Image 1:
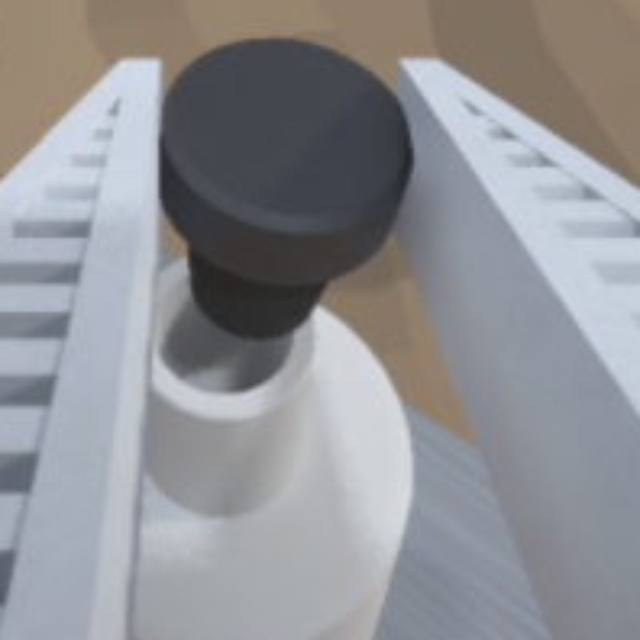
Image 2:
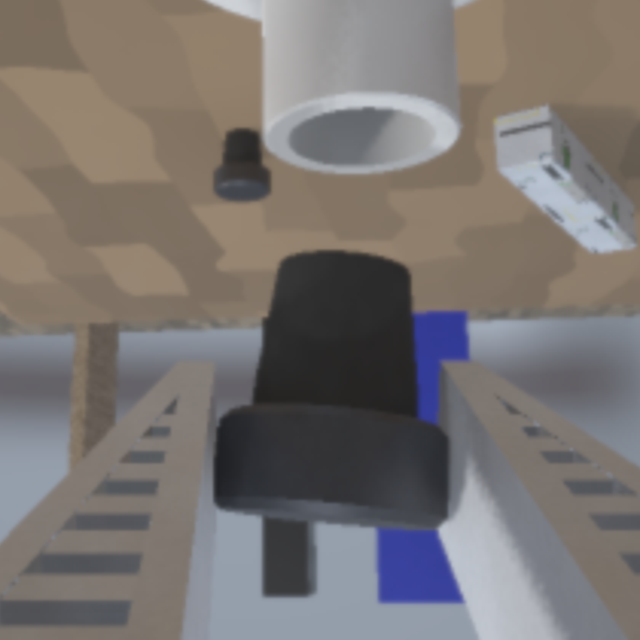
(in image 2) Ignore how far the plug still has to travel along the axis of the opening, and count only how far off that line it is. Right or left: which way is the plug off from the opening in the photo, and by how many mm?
Left, 2.3 mm
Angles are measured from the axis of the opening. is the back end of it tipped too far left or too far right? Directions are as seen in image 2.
left
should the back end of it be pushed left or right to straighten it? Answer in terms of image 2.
right
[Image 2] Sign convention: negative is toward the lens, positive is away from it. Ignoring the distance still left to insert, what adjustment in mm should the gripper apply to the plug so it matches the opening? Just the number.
5.1
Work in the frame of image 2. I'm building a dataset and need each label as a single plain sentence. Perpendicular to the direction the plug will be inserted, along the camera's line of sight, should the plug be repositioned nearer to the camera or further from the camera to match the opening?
It should be repositioned further from the camera.
